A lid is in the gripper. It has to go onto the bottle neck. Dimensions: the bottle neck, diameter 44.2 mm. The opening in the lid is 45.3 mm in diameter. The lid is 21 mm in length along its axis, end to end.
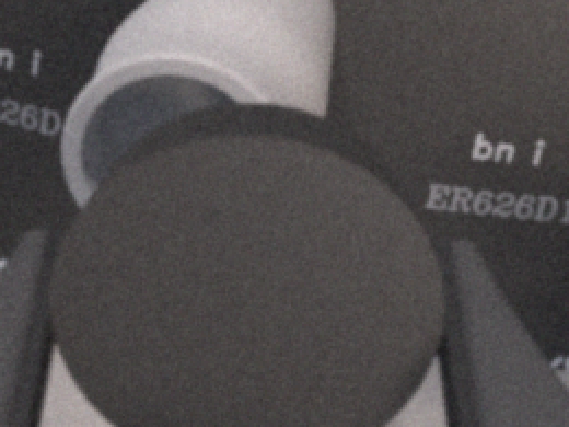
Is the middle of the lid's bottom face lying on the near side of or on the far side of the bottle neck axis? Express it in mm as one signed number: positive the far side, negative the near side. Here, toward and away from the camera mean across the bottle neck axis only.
-7.7
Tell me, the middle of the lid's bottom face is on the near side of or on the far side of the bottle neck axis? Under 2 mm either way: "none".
Near side
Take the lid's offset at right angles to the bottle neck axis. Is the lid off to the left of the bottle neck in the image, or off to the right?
It's off to the right.
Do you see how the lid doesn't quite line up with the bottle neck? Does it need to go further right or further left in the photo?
It needs to go further left.
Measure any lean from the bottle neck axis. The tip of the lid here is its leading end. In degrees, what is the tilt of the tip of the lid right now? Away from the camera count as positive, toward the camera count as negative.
+7.6°
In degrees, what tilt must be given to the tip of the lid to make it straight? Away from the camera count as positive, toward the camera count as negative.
-7.6°
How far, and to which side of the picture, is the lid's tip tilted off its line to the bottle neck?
2.1° to the left
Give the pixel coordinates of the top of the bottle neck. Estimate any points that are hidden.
[173, 165]
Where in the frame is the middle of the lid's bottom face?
[251, 260]
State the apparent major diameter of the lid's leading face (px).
336
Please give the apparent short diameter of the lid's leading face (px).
296
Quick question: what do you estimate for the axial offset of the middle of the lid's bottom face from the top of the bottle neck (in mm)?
40.0
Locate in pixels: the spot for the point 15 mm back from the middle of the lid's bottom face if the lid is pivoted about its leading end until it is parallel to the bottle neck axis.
[238, 310]
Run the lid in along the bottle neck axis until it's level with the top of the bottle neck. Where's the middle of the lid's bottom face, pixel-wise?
[275, 163]
